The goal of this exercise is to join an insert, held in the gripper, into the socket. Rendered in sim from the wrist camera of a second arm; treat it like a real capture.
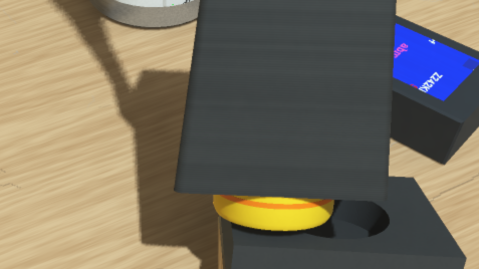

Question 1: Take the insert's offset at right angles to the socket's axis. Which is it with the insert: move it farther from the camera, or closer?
Move it farther from the camera, 8 mm.
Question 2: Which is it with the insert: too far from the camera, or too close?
Too close to the camera, 8 mm.
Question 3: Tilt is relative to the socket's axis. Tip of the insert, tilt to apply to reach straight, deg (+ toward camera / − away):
-6°
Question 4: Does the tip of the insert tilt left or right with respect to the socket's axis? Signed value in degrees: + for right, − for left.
2
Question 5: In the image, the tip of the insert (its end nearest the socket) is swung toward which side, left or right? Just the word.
right
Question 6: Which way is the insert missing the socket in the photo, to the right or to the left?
It's missing it to the left.
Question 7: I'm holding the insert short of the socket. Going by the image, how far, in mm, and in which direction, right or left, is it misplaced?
14 mm, left
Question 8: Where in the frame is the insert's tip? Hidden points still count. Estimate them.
(271, 211)
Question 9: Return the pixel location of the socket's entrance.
(328, 212)
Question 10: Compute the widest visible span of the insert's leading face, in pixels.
113 px
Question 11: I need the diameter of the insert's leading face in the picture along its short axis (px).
36 px
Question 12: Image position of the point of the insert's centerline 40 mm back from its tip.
(287, 48)
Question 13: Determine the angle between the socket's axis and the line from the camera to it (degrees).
66°
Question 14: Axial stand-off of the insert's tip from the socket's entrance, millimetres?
2 mm
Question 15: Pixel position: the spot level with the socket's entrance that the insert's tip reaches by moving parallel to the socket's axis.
(270, 217)
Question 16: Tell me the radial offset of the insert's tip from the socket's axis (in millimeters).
16 mm
